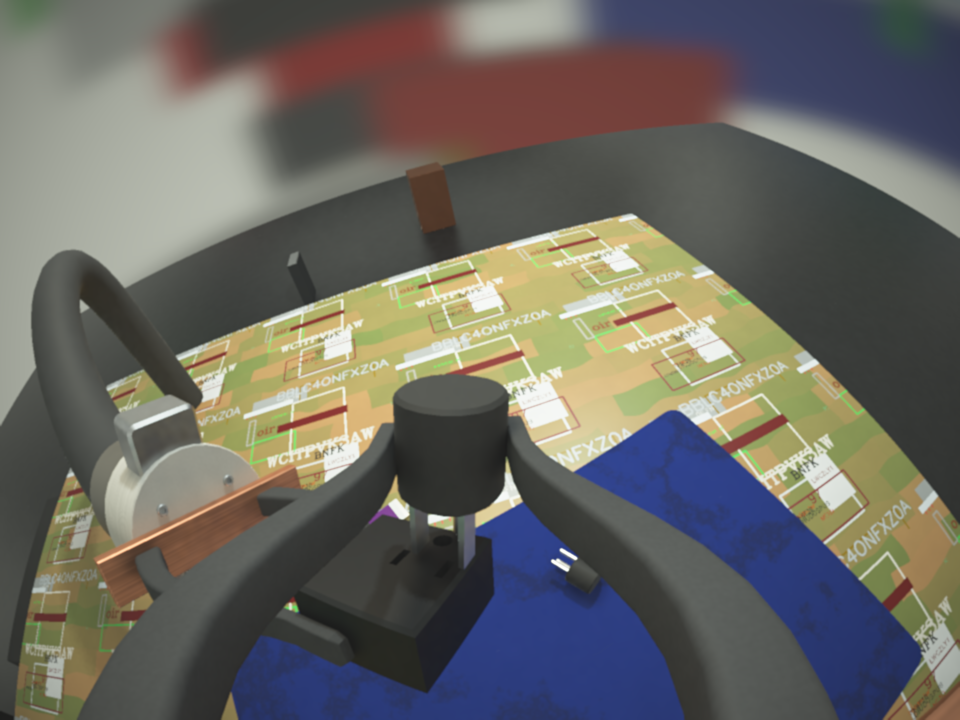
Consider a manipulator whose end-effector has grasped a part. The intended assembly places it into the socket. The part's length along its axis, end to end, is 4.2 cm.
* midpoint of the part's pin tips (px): (452, 543)
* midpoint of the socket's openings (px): (431, 552)
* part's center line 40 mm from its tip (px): (451, 397)
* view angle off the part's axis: 51 deg
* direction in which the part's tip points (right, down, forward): [-0.02, 0.97, 0.25]
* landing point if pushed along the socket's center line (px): (452, 547)
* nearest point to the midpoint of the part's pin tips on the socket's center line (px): (431, 548)
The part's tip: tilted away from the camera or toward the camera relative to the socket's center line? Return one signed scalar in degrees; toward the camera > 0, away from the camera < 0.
-5
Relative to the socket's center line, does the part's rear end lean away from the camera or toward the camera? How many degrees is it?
toward, 5 deg
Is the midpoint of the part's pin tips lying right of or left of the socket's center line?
right
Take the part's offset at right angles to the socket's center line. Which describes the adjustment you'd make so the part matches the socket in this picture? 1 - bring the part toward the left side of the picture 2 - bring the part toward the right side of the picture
1
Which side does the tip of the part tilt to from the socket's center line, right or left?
left
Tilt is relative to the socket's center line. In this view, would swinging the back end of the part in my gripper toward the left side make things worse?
No
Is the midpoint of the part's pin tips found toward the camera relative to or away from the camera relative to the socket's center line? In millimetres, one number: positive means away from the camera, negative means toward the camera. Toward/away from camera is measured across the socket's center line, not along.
1
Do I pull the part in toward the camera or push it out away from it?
Pull it in toward the camera, 1 mm.
